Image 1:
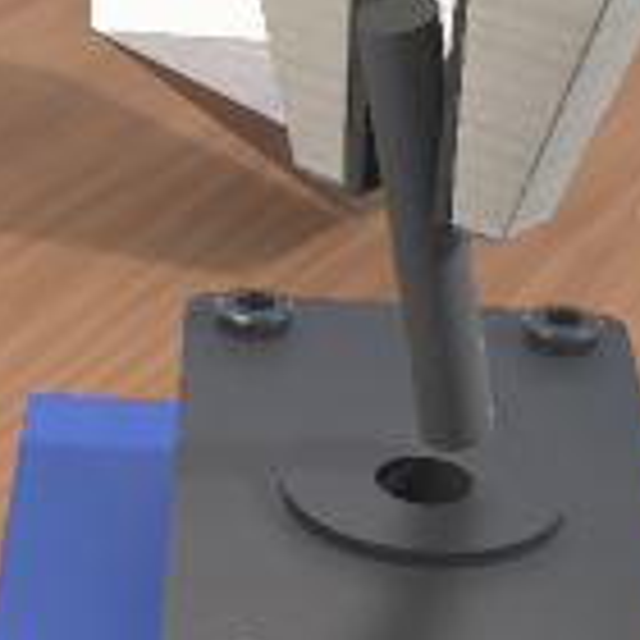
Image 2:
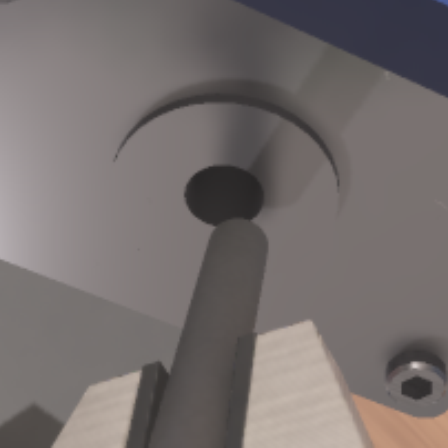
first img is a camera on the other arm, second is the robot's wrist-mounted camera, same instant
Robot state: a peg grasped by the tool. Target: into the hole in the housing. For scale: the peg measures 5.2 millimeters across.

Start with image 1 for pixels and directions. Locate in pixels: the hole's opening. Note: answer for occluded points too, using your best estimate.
(424, 480)

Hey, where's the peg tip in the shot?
(457, 428)

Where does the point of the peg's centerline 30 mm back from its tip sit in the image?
(401, 38)

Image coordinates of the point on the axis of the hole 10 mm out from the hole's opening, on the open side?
(438, 349)

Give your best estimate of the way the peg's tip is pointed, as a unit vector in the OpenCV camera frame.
[0.18, 0.72, 0.67]

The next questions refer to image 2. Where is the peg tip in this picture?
(238, 246)

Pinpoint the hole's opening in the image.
(224, 196)

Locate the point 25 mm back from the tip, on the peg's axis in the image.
(193, 436)

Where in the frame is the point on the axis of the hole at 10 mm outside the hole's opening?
(211, 281)

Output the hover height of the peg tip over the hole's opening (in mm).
2.7 mm

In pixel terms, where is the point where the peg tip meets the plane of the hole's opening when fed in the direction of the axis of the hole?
(241, 224)

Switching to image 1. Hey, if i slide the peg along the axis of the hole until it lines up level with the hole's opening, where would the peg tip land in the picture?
(453, 463)

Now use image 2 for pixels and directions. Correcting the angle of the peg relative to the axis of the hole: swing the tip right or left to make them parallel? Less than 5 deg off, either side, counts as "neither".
neither

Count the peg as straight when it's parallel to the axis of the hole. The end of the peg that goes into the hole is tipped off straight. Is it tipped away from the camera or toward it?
away

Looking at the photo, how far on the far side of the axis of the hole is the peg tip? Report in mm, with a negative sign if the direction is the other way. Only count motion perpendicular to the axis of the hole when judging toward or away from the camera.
2.9

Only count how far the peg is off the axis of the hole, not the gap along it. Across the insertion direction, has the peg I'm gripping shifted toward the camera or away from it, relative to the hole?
It has shifted away from the camera.

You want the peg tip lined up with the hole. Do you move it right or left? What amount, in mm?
left, 1.8 mm

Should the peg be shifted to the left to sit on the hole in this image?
Yes

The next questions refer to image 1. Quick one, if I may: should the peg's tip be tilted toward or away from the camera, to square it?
Toward

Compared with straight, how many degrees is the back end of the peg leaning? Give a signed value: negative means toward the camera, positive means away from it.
-10°

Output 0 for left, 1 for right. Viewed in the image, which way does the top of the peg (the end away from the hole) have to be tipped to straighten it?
1

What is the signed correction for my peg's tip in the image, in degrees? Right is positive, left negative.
-12°
